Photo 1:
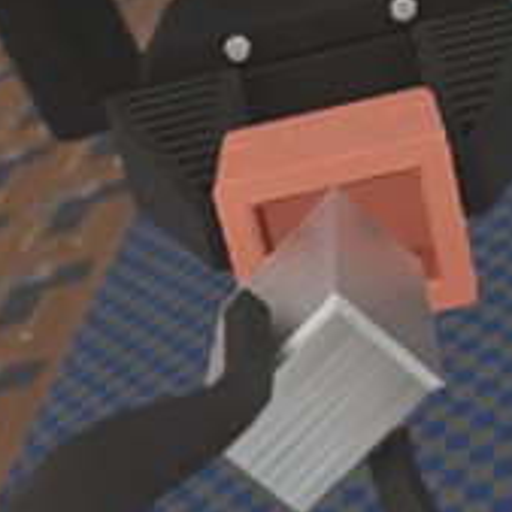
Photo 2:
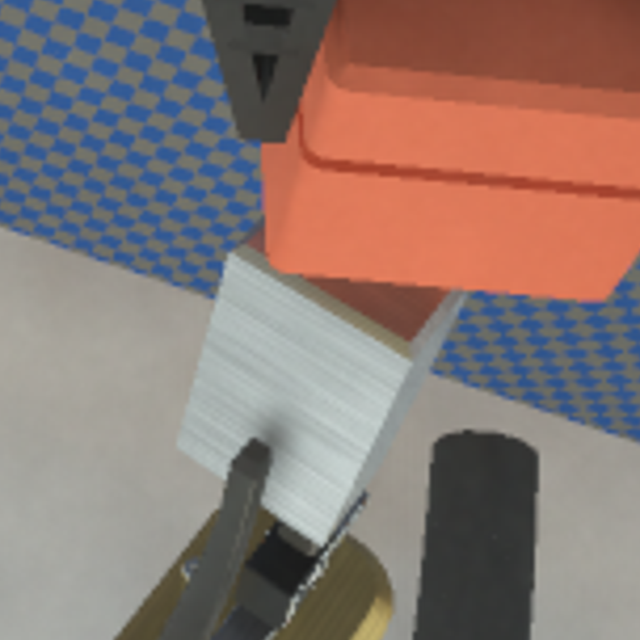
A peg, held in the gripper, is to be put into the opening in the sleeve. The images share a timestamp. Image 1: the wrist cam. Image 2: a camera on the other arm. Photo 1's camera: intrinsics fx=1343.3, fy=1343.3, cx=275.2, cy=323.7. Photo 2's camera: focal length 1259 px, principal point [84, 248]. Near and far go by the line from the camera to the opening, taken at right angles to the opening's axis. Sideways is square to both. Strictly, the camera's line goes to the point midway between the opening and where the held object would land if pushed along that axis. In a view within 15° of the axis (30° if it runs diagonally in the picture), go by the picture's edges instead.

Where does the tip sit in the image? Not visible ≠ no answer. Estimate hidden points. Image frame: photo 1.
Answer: [320, 281]
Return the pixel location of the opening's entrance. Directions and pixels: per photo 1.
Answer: [347, 245]
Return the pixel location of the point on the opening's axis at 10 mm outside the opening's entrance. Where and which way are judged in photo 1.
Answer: [349, 271]
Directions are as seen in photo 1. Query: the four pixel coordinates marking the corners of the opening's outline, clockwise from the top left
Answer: [252, 210], [418, 172], [441, 280], [281, 315]
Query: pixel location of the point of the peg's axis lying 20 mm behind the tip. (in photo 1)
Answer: [319, 334]
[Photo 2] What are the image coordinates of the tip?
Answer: [356, 256]
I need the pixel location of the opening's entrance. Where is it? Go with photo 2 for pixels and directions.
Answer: [423, 185]
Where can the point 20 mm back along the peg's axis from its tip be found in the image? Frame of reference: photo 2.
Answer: [316, 359]
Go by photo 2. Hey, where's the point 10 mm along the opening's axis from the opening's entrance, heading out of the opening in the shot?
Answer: [397, 242]
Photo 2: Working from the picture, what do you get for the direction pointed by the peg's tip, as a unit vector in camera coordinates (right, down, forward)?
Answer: [0.09, -0.66, -0.74]
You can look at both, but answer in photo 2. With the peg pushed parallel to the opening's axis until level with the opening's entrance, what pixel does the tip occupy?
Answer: [386, 185]
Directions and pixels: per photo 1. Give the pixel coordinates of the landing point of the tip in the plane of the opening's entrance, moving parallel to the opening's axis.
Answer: [320, 248]
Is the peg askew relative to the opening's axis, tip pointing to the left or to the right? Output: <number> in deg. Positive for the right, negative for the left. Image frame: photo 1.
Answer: 1
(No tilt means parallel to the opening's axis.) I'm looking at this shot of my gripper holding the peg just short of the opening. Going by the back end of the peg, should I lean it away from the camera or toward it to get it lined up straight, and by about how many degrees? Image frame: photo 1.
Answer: Away from the camera, 3°
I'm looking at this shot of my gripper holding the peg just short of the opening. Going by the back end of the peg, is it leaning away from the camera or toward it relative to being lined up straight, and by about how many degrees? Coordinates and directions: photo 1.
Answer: Toward the camera, 3°
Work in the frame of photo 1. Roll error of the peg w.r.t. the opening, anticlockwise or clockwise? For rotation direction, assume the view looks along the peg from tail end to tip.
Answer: Anticlockwise
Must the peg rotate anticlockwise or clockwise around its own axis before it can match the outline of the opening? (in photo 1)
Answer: Clockwise
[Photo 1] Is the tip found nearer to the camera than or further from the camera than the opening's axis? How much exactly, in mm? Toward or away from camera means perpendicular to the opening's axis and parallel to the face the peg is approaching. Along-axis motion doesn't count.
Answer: 0 mm
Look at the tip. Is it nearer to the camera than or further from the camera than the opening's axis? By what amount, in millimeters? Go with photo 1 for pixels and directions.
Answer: 0 mm
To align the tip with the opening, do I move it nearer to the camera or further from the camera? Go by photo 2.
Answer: Further
